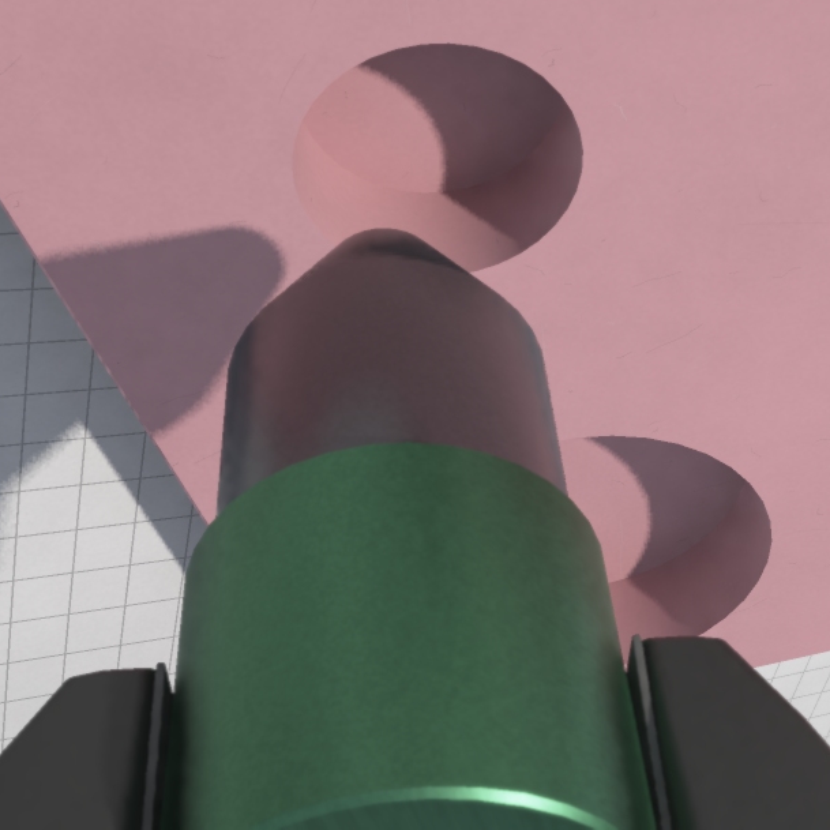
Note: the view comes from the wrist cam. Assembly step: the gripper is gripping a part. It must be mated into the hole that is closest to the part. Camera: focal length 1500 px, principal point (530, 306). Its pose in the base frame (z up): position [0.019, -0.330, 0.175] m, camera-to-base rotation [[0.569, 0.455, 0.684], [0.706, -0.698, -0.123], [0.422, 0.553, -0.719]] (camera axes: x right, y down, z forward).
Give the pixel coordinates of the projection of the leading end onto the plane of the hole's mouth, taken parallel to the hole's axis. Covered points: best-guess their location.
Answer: (378, 168)
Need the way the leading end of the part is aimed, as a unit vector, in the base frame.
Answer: [0.20, 0.26, -0.95]
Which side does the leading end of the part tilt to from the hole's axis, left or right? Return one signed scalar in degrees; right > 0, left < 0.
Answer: 0
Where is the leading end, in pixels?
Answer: (382, 276)
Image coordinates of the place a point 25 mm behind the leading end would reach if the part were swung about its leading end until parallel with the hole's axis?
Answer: (389, 448)
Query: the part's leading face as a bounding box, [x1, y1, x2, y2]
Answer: [323, 228, 441, 322]
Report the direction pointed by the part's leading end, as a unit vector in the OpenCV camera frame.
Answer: [-0.11, -0.61, 0.78]
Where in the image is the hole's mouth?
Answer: (439, 167)
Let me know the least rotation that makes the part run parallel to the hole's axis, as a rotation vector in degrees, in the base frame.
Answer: [3, 3, 2]
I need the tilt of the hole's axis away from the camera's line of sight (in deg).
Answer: 37 degrees
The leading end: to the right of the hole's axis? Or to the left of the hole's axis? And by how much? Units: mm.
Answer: Left, 7.1 mm
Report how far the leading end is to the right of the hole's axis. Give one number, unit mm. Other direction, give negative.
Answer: -7.1
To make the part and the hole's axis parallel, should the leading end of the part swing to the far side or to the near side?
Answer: Near side
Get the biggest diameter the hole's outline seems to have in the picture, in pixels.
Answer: 290 px
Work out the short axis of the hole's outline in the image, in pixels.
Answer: 231 px
